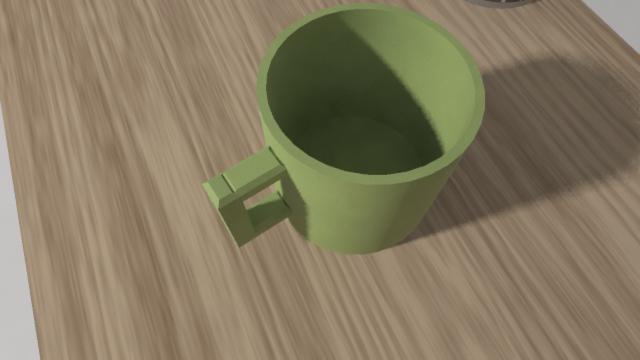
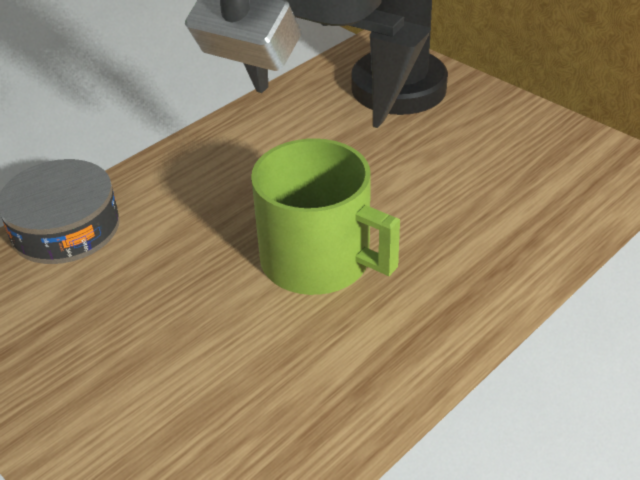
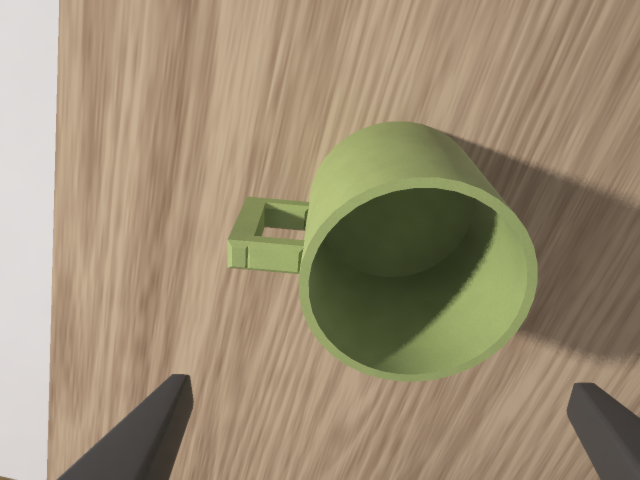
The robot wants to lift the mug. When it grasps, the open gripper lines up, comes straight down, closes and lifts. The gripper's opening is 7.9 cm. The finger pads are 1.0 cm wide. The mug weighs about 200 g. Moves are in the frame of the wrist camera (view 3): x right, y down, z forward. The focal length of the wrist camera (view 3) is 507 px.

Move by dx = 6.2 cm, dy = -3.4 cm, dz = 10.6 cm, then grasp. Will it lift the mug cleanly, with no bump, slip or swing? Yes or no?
Yes
